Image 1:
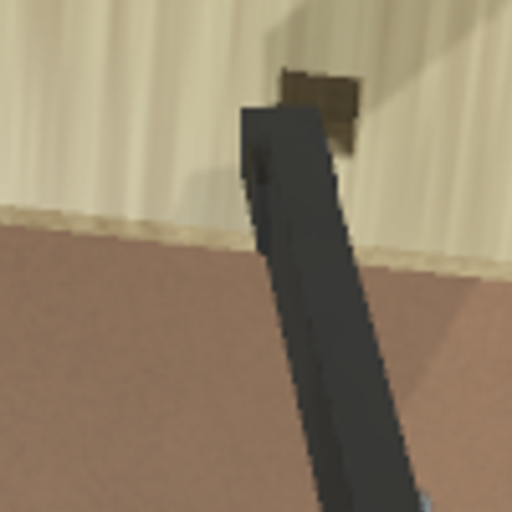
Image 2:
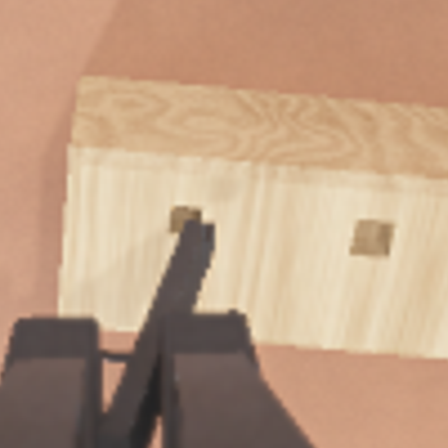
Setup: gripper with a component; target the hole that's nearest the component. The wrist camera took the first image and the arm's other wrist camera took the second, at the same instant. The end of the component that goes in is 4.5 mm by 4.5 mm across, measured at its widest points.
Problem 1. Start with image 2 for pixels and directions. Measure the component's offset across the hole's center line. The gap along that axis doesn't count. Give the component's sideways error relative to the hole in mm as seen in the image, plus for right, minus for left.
+2.1 mm
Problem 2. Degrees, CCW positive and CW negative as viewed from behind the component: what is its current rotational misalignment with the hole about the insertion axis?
6°
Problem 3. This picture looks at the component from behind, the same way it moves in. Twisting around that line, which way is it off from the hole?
Counterclockwise.
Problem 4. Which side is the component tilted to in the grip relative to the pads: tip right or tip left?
right
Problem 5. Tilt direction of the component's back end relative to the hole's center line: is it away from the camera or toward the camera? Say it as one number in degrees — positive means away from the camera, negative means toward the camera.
-9
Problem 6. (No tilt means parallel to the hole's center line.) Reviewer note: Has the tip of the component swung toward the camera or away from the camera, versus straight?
The tip has swung 9° away from the camera.
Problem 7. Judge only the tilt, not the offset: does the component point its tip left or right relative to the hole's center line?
right
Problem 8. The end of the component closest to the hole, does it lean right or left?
It leans right.
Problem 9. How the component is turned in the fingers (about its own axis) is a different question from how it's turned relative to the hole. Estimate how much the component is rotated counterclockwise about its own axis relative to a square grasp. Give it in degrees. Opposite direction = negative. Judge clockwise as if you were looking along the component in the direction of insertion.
-2
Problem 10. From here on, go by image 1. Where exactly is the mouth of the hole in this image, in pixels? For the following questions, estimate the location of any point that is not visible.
[317, 115]
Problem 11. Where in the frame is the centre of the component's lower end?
[279, 139]
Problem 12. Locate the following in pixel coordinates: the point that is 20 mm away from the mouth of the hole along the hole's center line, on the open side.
[308, 234]
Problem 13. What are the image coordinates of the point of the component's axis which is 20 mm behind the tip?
[321, 315]
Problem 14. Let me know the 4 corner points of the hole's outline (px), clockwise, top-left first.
[280, 71], [361, 80], [352, 158], [273, 149]
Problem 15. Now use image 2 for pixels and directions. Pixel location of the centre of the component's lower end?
[200, 235]
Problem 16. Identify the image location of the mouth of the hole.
[185, 222]
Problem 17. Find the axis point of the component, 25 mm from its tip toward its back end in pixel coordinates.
[179, 292]
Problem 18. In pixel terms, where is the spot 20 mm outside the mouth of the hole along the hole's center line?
[188, 284]
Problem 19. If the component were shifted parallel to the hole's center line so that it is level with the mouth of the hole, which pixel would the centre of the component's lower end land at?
[199, 222]
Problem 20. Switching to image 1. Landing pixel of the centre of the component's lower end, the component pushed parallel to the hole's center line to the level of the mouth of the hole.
[281, 114]
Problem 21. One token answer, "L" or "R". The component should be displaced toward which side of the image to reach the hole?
R
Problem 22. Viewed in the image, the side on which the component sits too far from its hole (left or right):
Left
